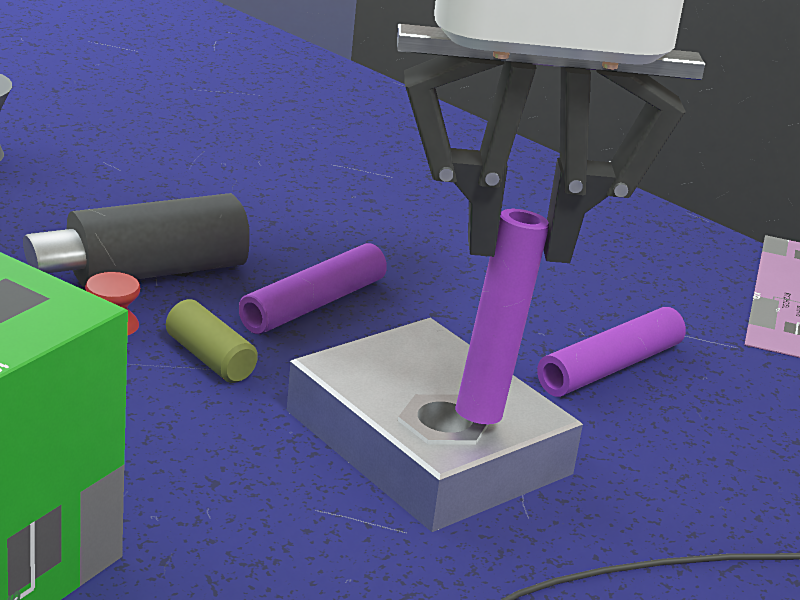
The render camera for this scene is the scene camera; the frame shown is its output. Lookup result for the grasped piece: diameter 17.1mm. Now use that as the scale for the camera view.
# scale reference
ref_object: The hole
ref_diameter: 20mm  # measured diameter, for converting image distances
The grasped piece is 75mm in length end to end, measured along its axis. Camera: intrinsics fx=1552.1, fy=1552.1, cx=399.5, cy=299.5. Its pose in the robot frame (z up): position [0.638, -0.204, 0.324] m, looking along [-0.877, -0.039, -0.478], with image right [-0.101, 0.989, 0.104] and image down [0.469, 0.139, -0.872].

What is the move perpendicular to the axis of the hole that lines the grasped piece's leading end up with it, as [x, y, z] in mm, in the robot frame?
[0.4, -11.6, 0.0]
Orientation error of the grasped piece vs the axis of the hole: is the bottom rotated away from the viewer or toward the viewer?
toward
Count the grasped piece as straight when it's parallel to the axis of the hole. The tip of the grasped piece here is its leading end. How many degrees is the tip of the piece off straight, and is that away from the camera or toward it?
6°, toward the camera
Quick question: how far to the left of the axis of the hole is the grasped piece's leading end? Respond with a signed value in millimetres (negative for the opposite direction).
-11.6
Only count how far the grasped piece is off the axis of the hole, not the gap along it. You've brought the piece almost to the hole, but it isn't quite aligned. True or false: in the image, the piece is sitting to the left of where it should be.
False
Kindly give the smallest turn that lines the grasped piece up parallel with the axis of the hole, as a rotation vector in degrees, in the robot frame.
[4, 6, 0]
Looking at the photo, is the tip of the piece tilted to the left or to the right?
To the left.
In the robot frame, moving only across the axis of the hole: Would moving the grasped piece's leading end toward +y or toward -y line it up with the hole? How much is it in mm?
-y, 11.6 mm
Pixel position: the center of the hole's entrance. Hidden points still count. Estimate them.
(445, 416)
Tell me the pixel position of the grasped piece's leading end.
(478, 412)
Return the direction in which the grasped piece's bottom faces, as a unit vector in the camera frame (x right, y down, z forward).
[-0.19, 0.90, 0.39]
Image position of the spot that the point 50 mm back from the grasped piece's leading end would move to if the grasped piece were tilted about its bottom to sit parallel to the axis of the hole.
(497, 288)
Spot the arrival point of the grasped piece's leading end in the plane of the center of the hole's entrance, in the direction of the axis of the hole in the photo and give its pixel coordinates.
(477, 420)
